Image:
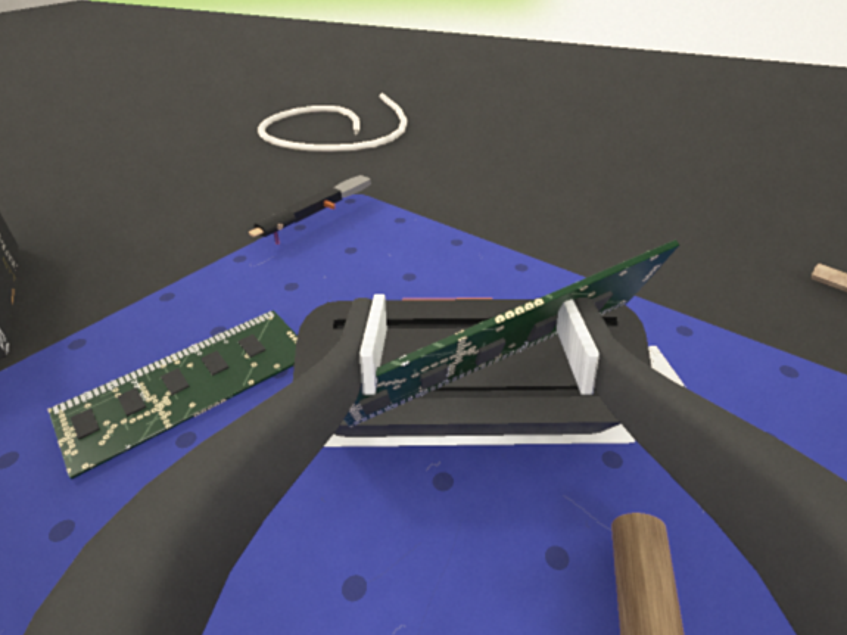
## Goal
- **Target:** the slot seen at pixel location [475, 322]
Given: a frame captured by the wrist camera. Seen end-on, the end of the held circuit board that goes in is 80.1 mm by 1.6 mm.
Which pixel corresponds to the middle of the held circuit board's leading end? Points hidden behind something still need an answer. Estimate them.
[495, 359]

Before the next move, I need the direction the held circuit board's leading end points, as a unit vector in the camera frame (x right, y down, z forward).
[-0.02, 0.42, 0.91]

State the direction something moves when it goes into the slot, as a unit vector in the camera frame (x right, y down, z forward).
[-0.01, 0.39, 0.92]

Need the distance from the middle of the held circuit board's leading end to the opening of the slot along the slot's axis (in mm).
10.5

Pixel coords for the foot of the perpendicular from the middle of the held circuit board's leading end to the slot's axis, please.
[478, 310]

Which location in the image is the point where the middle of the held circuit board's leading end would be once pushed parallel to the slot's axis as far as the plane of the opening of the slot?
[491, 368]

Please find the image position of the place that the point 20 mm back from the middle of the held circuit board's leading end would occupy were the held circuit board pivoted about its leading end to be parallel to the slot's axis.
[504, 337]

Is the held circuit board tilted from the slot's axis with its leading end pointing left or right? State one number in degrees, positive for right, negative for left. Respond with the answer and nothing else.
0

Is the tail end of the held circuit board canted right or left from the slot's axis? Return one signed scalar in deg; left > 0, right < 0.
0

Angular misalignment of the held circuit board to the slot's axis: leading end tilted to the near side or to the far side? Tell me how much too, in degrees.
2° to the near side

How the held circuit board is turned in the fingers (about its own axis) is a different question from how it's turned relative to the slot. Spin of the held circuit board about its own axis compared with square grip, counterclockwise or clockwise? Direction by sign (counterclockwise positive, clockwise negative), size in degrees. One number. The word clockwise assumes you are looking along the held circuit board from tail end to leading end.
25

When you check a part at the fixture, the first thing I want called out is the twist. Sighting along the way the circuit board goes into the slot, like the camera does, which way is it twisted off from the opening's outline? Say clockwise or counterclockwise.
counterclockwise

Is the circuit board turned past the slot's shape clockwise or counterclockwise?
counterclockwise

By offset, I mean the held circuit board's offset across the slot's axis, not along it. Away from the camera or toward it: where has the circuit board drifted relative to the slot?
Toward it

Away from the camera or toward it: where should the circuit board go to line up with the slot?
Away from it
